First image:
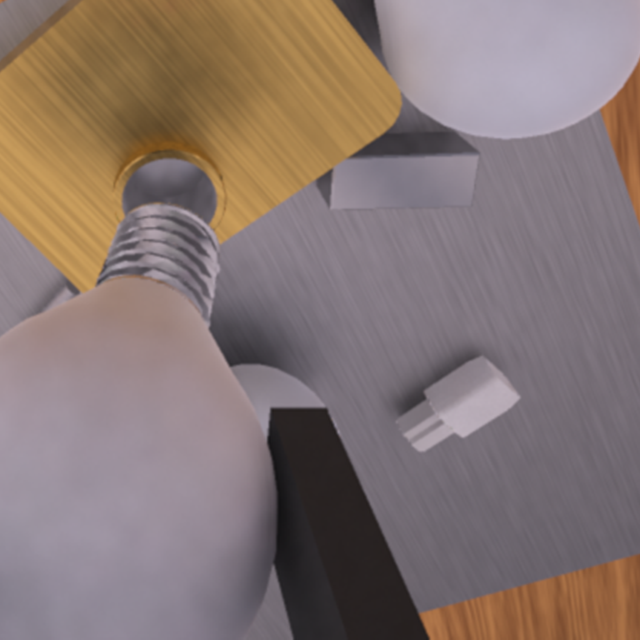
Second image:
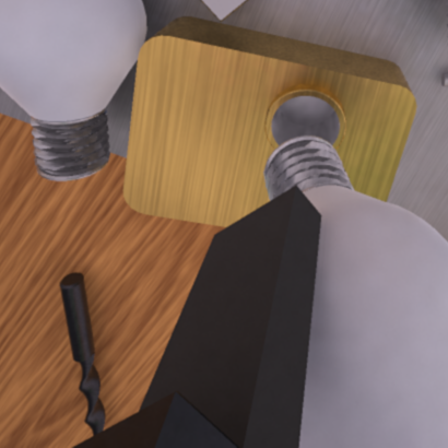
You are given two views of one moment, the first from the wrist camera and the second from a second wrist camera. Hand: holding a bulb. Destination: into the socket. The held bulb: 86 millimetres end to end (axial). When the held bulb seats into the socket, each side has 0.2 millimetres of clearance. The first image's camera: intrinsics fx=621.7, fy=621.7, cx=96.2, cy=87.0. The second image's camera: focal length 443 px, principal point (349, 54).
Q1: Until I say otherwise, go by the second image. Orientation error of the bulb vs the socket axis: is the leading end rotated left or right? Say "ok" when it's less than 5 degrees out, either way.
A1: Left
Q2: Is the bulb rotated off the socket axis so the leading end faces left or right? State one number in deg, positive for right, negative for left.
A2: -15
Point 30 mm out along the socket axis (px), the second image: (302, 171)
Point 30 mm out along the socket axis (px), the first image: (175, 267)
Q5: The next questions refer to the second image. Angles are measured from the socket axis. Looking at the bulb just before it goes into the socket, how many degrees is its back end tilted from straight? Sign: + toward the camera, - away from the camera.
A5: -5°
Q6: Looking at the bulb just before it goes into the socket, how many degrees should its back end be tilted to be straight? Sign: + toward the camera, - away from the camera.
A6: +5°
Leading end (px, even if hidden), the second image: (301, 165)
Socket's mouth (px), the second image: (305, 127)
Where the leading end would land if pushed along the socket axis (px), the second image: (303, 132)
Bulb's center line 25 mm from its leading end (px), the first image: (145, 322)
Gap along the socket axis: 23 mm
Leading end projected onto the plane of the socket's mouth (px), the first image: (164, 195)
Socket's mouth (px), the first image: (169, 201)
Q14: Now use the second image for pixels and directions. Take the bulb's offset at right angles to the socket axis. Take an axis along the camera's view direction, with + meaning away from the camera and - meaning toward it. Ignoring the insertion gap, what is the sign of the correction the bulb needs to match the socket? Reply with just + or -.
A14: -
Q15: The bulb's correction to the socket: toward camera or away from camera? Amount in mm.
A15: Toward camera, 2 mm.
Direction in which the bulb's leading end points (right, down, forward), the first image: [0.29, -0.45, 0.84]
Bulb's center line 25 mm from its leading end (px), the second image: (319, 218)
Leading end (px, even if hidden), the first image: (168, 242)
